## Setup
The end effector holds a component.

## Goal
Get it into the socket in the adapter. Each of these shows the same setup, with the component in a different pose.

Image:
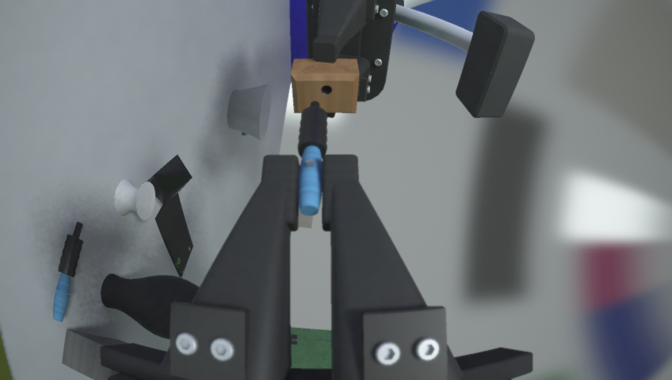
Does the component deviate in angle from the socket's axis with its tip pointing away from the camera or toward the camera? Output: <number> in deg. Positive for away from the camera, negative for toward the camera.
0
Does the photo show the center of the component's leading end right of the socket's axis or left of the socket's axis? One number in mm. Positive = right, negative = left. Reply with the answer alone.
-4.2

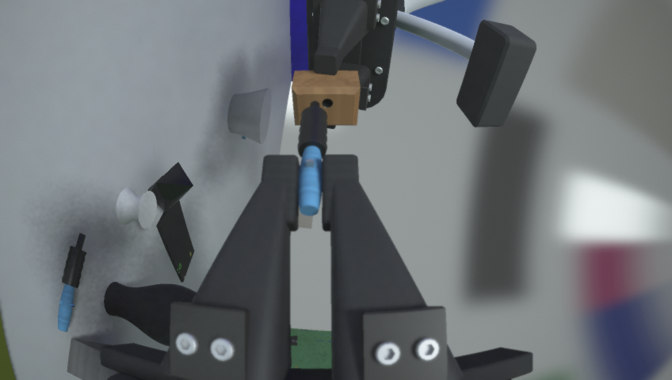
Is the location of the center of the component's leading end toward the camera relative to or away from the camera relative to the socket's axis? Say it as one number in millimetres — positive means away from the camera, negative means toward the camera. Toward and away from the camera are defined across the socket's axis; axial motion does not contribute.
-4.0
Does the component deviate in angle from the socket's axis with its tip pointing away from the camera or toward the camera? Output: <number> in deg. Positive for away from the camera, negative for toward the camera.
0
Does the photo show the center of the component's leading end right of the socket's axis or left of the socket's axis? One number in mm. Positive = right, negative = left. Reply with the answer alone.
-4.8

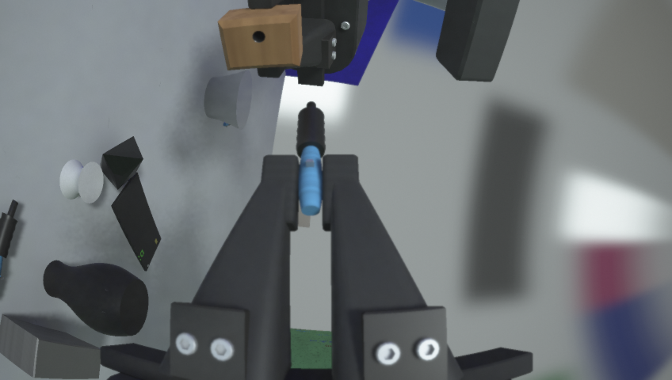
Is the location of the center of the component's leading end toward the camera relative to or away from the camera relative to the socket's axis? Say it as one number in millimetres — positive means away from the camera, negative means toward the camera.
20.9
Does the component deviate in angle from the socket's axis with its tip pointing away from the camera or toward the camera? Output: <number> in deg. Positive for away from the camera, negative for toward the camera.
1
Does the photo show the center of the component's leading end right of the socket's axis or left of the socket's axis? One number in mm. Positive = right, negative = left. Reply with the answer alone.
23.9

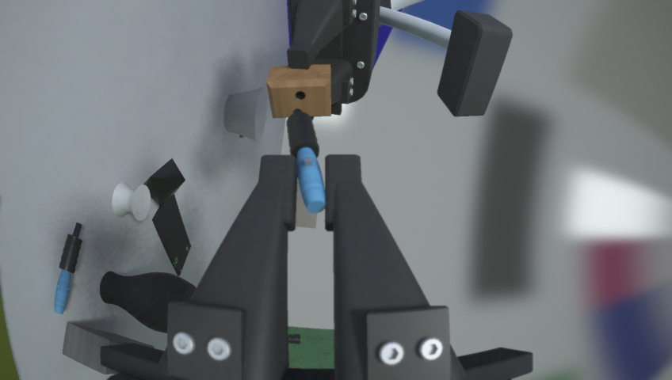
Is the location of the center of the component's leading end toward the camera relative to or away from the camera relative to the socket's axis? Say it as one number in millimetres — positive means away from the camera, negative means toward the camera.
-2.3
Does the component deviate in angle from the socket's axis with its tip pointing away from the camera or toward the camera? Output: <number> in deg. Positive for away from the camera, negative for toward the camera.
7

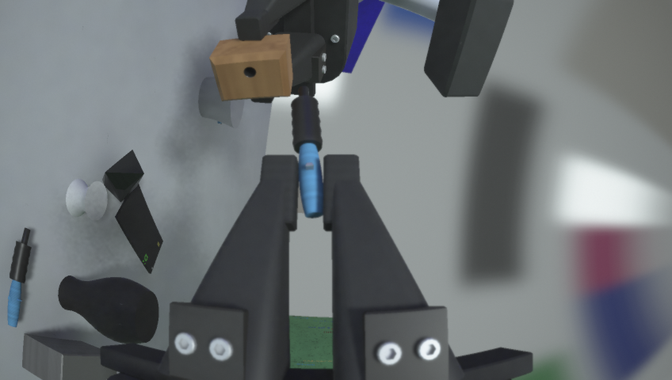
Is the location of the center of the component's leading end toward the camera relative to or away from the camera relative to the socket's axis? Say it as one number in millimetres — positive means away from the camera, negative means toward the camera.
2.8
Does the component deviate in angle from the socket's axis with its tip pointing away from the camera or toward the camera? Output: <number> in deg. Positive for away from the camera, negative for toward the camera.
-8
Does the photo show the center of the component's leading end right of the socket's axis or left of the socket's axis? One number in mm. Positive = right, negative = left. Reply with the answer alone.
19.6

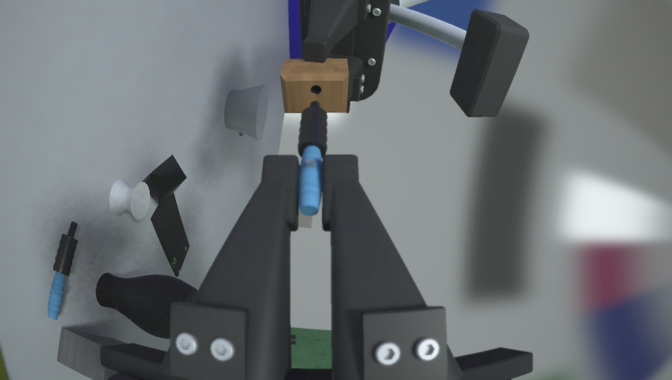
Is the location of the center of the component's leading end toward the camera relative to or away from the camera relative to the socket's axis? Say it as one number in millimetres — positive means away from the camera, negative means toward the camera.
0.0
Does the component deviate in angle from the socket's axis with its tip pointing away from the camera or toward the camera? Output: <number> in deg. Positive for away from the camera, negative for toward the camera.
0
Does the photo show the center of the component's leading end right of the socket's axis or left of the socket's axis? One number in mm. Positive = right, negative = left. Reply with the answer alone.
0.0

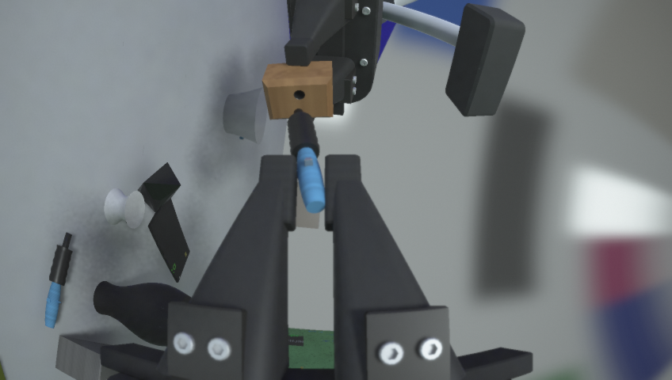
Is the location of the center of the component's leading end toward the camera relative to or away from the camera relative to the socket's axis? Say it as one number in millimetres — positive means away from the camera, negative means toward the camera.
3.5
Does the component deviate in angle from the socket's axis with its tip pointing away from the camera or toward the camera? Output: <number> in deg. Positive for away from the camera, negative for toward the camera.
7
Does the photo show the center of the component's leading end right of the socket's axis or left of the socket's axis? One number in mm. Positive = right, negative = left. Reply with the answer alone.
0.6

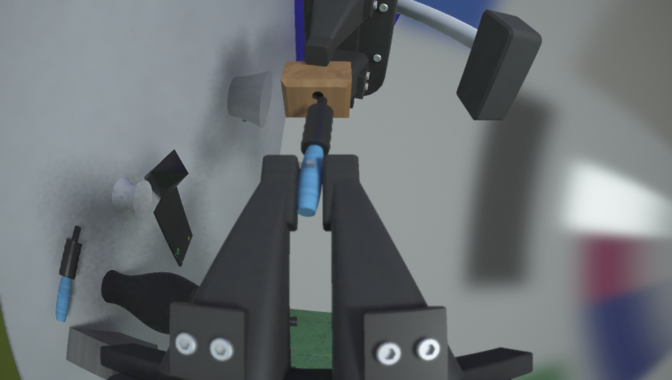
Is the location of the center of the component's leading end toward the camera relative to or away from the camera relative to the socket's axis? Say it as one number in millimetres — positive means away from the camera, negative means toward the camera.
-2.6
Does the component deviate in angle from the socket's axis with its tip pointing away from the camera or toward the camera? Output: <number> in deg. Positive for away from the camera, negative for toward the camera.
0
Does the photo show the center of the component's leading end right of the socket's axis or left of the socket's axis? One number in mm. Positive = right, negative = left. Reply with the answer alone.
1.9
